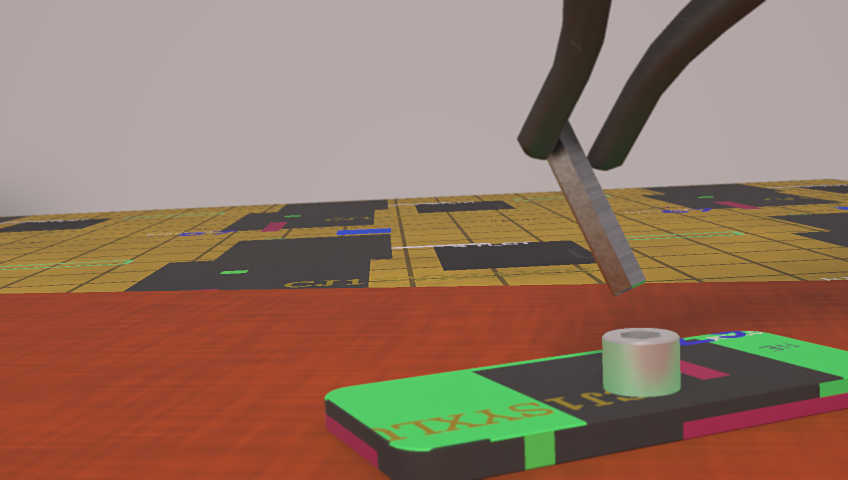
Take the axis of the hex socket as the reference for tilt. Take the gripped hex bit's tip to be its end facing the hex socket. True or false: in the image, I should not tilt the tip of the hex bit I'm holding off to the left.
False
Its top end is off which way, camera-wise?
Away from the camera.
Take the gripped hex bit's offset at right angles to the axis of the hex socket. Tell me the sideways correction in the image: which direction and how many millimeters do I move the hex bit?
Right, 1.8 mm
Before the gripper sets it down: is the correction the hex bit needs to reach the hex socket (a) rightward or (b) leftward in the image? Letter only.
a
